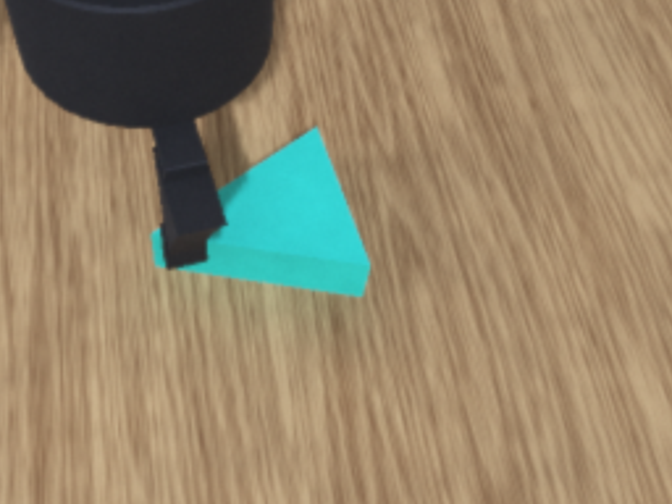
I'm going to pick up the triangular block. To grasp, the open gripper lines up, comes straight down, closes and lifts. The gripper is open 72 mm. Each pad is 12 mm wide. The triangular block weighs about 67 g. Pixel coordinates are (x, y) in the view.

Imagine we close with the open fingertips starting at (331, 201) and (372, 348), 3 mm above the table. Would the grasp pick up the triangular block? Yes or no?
No
